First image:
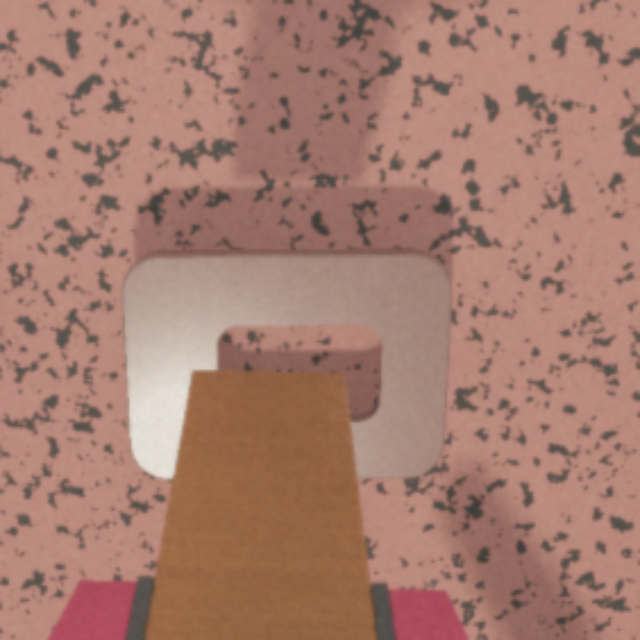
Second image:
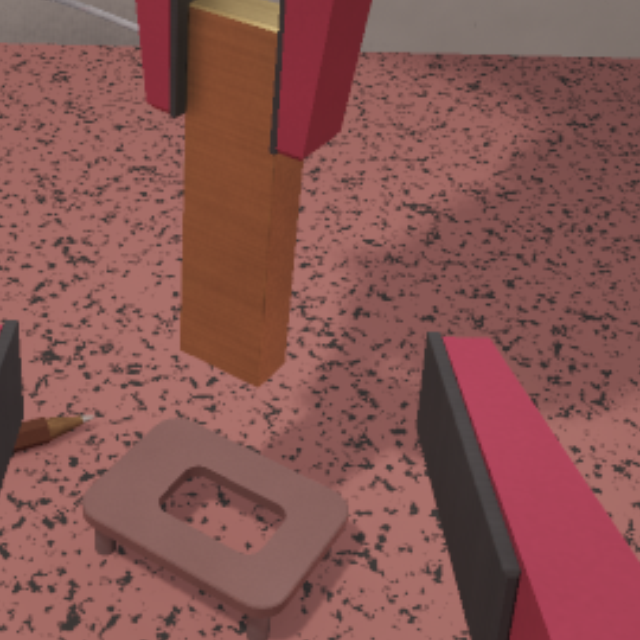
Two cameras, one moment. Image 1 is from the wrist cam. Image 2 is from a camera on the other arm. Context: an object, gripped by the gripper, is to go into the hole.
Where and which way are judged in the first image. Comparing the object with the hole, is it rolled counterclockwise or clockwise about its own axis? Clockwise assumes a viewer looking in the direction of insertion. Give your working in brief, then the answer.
Across its tip, its midline runs from (195, 405) to (339, 409)
Matched to the hole, that would run from (195, 407) to (339, 406)
So it's rolled about 2° clockwise
Answer: Clockwise
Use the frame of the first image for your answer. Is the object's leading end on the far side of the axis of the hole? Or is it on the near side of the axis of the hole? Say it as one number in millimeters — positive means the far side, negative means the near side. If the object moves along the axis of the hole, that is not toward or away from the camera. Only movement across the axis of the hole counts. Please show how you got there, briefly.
The first image: tip at (267, 407), hole at (299, 374)
The second image: tip at (232, 357), hole at (222, 508)
Let g be the gap along the axis, d the offset away from the first image's camera, and s the offset to the right in the first image
s ≈ -4.7 mm
In the first image it looks 4.3 mm out along the axis: 0.35 g + 0.94 d + 0.03 s = 4.3
In the second image it looks 31.3 mm out along the axis: 0.68 g - 0.63 d - 0.37 s = 31.3
Solving: g = 35.6 mm, d = -8.5 mm
Answer: -8.5
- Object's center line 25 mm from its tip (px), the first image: (265, 486)
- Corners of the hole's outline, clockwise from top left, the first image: (215, 325), (382, 324), (379, 421), (218, 422)
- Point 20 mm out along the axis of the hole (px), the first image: (300, 421)
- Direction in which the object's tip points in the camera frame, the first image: [0.02, -0.42, 0.91]
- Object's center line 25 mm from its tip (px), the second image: (237, 260)
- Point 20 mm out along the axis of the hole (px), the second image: (225, 442)
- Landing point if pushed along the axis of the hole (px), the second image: (225, 476)
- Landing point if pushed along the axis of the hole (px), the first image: (269, 324)
